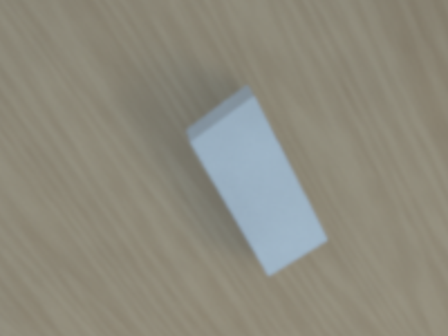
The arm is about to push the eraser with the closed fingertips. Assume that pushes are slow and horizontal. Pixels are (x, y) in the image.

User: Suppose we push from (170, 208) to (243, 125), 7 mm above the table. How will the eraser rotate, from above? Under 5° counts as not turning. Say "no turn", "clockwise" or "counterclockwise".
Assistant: clockwise
